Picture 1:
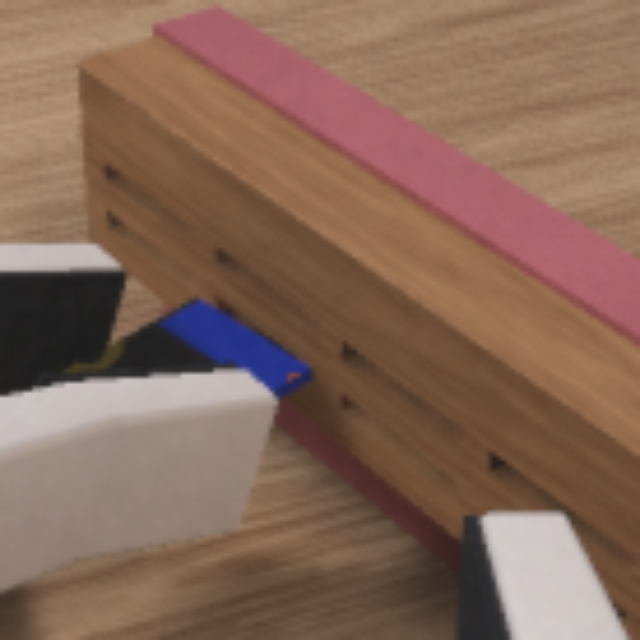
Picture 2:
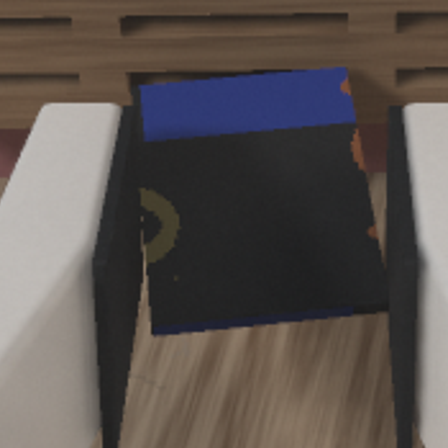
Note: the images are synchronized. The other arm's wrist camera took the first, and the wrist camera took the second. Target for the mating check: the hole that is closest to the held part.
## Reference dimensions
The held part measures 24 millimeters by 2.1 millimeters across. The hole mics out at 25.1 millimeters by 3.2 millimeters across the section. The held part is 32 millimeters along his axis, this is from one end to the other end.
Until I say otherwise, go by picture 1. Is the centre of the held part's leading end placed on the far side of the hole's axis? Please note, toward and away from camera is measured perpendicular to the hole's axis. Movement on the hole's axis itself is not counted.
No
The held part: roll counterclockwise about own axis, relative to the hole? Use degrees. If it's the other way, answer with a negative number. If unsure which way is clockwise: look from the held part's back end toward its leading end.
-1
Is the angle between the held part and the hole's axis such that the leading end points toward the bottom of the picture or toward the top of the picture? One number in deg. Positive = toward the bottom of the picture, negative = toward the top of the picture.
-8
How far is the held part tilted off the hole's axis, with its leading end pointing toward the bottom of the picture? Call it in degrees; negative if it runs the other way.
-8
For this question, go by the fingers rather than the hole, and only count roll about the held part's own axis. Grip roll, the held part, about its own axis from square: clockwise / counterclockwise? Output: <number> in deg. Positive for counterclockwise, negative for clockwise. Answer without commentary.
0
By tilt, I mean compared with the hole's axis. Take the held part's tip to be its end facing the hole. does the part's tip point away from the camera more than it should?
yes
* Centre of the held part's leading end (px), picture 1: (253, 336)
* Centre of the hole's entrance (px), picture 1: (265, 342)
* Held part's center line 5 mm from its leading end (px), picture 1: (227, 352)
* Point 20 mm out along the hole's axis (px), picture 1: (145, 389)
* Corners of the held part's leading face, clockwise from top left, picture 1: (197, 296), (312, 367), (312, 379), (198, 308)
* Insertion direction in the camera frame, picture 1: [0.83, -0.35, 0.43]
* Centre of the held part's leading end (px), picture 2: (238, 81)
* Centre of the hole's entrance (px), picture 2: (237, 80)
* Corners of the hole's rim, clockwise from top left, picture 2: (125, 72), (348, 68), (348, 89), (127, 92)
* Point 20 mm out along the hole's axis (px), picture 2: (232, 214)
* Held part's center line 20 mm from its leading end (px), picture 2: (258, 224)
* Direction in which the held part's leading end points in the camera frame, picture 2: [-0.13, -0.73, 0.67]
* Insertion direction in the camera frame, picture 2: [0.00, -0.69, 0.73]
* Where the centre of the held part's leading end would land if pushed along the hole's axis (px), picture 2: (239, 68)
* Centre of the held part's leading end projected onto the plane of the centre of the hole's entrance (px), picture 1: (266, 331)
